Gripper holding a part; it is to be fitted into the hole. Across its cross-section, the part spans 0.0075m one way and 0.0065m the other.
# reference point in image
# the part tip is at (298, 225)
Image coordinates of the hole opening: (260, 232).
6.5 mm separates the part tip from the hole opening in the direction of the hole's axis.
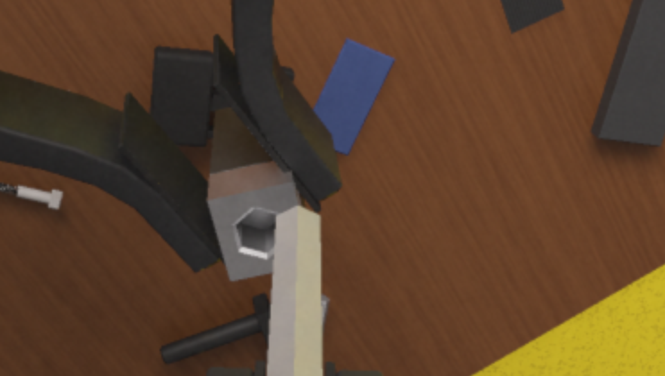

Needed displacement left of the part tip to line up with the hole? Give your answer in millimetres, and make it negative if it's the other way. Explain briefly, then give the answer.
Tip at (298, 225), hole at (260, 232)
Gap along the axis ≈ 6.5 mm
Pushed straight in, it lands at (296, 207)
Its miss has a component of 37.3 px right
Scale that way ≈ 6.39 px/mm
Offset = 37.3 / 6.39 = 5.8 mm
=> 5.8
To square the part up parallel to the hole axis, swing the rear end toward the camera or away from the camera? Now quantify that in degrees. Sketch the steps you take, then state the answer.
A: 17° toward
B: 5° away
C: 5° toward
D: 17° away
If it were straight, the part would be seen about 26° from end-on
It's seen about 31° from end-on
Its rear end leans 31 - 26 = 5° away from the camera, so its tip points toward the camera
=> C
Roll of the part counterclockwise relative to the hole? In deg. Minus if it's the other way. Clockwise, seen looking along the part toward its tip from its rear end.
-11
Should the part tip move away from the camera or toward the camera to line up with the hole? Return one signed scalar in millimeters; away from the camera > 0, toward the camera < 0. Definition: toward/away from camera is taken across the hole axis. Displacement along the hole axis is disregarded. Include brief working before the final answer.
Tip at (298, 225), hole at (260, 232)
Gap along the axis ≈ 6.5 mm
Pushed straight in, it lands at (296, 207)
Its miss has a component of 23.7 px toward the camera
Scale that way ≈ 5.74 px/mm
Offset = 23.7 / 5.74 = 4.1 mm
=> 4.1
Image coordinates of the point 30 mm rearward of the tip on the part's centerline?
(295, 348)
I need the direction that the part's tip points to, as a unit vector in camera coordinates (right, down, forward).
[0.01, -0.53, 0.85]
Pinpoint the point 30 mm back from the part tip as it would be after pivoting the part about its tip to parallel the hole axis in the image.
(309, 332)
